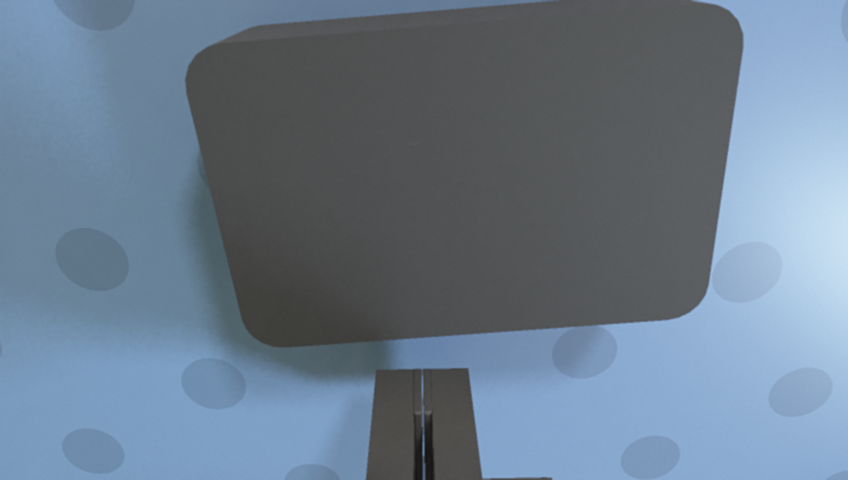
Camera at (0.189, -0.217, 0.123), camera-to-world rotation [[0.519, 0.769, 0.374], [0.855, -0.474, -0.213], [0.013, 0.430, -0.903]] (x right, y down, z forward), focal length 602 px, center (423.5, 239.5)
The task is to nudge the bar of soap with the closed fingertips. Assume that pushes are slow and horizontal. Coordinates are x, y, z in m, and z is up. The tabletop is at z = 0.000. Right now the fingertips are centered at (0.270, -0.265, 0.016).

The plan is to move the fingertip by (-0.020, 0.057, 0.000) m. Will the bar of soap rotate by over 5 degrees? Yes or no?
Yes

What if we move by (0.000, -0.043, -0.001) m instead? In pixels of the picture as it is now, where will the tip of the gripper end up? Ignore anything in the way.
(272, 479)
